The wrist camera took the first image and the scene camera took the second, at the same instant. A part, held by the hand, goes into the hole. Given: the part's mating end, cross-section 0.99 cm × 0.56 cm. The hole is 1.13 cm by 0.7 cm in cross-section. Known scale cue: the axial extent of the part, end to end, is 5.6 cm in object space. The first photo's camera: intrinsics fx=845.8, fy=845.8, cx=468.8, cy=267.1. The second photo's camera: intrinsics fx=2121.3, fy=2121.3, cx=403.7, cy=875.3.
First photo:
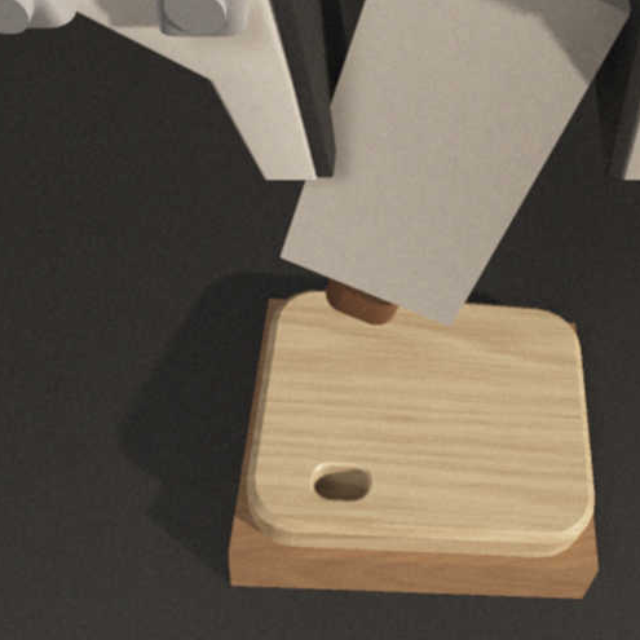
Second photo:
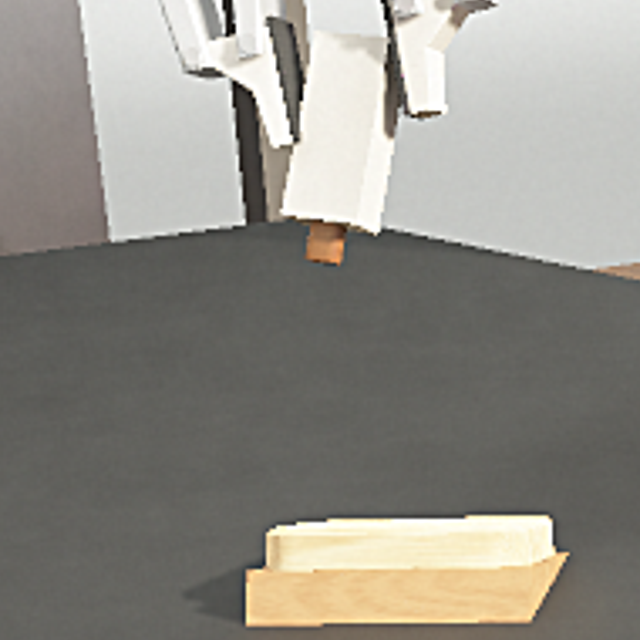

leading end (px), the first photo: (359, 303)
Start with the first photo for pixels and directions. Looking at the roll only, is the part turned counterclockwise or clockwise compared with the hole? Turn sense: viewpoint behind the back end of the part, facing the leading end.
clockwise
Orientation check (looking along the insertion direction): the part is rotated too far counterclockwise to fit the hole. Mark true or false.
False
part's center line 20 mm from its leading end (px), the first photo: (404, 203)
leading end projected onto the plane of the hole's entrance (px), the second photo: (332, 527)
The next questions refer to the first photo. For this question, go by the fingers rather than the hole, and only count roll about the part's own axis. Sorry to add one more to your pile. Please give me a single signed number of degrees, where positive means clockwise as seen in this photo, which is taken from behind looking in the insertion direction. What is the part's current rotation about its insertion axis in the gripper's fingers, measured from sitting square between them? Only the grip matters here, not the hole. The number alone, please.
12
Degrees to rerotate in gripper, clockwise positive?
-12°
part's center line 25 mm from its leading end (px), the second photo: (340, 163)
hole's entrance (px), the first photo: (341, 481)
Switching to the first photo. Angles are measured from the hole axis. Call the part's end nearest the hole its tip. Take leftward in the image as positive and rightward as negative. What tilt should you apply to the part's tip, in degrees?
-12°
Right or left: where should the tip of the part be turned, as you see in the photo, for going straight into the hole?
right
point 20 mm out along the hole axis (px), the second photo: (330, 450)
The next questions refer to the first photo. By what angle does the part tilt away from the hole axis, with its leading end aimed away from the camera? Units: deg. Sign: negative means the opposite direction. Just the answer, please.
-6
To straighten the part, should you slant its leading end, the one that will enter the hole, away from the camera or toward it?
away
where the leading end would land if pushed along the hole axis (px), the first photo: (341, 489)
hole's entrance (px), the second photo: (333, 527)
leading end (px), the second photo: (322, 261)
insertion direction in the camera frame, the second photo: [0.03, 0.98, 0.20]
